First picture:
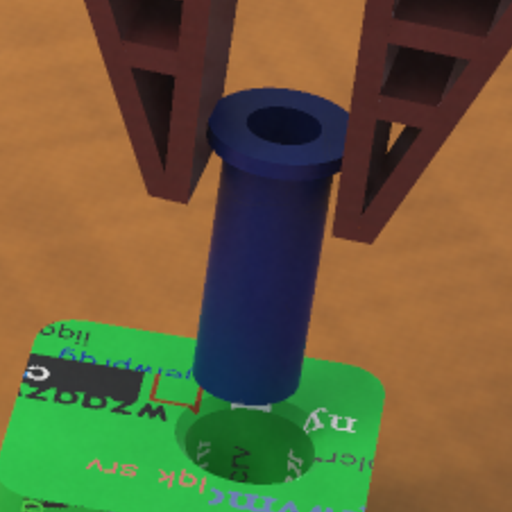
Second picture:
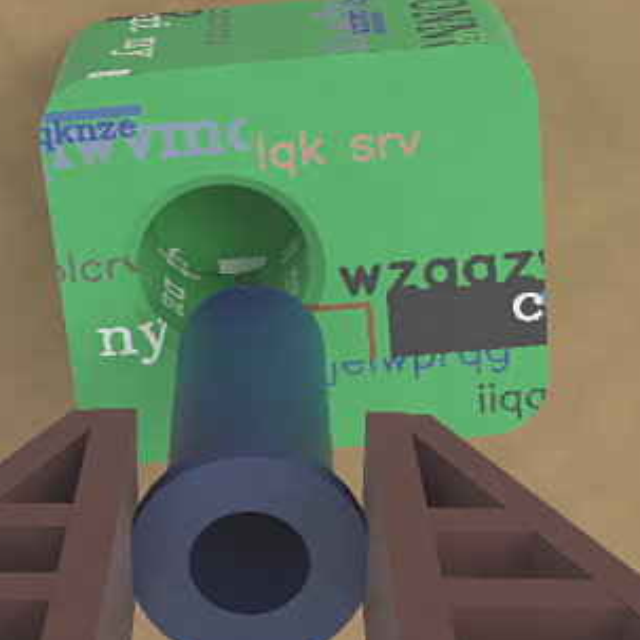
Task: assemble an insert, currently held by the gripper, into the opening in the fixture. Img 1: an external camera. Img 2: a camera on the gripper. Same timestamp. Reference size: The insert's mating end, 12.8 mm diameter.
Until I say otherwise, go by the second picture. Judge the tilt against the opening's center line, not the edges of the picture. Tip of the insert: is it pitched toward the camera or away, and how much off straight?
Toward, 2°

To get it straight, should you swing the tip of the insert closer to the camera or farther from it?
farther

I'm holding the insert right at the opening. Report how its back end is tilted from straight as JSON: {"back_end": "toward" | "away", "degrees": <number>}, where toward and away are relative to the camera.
{"back_end": "away", "degrees": 2}

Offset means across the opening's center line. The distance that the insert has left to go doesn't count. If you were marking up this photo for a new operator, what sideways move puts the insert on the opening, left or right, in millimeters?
Left, 3 mm

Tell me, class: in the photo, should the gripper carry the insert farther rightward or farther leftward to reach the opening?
It should carry it farther leftward.

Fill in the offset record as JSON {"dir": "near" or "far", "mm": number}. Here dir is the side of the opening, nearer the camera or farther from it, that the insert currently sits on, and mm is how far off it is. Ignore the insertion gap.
{"dir": "far", "mm": 6}
